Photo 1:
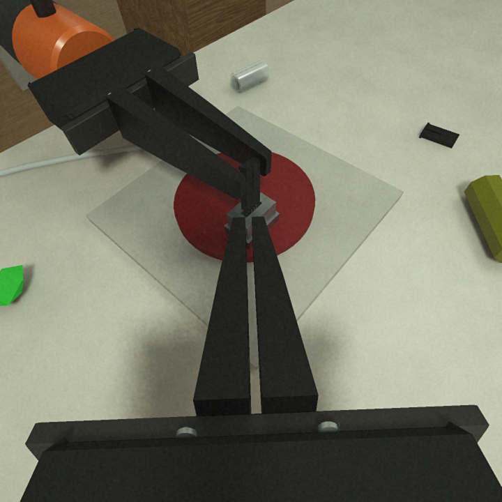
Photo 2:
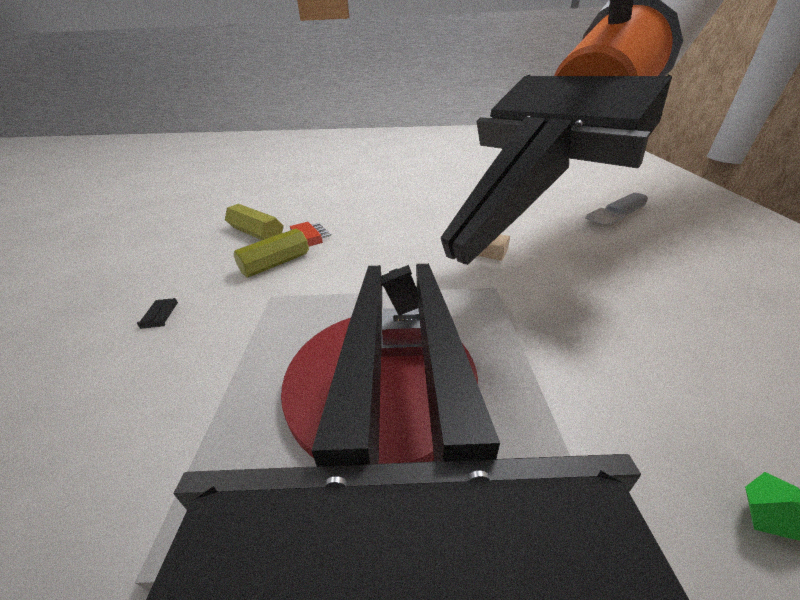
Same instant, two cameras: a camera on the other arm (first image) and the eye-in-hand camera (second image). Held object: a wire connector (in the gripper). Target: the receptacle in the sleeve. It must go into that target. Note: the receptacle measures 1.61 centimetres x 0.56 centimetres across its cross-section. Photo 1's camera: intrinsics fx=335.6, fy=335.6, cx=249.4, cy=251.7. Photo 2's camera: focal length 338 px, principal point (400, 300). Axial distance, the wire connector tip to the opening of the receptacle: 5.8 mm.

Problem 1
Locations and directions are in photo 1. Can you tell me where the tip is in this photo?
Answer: (250, 205)
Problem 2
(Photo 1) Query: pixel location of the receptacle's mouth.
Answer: (251, 208)
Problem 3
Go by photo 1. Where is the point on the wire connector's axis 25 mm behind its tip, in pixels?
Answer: (250, 168)
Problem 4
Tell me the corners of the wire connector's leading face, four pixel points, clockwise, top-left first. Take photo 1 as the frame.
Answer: (240, 209), (253, 199), (260, 201), (247, 211)
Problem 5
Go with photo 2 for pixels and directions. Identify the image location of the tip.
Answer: (410, 308)
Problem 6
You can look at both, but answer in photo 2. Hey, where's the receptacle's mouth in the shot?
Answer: (407, 317)
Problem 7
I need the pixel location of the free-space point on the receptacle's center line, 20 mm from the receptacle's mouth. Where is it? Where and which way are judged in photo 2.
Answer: (406, 289)
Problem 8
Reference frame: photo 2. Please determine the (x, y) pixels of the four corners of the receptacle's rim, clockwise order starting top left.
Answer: (393, 315), (420, 314), (421, 320), (393, 321)
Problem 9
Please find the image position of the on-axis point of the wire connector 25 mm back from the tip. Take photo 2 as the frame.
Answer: (396, 279)
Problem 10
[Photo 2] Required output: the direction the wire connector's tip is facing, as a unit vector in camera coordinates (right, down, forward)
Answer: [0.30, 0.61, 0.73]
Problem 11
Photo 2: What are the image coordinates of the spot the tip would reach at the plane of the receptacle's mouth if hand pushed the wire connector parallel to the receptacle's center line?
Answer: (410, 316)
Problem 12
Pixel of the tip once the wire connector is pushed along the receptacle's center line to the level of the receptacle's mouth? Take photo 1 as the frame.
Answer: (251, 210)
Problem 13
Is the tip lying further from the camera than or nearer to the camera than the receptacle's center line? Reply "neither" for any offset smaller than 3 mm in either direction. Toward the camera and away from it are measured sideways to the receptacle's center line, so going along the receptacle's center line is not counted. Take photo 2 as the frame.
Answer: neither
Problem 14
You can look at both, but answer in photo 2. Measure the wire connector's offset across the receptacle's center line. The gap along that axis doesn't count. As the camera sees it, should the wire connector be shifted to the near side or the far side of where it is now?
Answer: the near side
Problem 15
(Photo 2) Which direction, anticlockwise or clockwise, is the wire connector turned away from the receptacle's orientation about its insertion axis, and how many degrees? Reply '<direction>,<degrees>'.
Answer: anticlockwise,10
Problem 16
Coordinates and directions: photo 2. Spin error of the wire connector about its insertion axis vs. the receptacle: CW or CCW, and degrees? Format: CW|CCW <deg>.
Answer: CCW 10
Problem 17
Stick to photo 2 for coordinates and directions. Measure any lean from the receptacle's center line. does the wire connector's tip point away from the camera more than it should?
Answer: yes
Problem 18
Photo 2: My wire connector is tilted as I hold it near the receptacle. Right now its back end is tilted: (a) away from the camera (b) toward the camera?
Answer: b
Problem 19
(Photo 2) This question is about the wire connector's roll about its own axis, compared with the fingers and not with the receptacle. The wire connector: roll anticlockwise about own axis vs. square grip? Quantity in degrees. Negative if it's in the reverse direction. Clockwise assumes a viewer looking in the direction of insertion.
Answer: 12
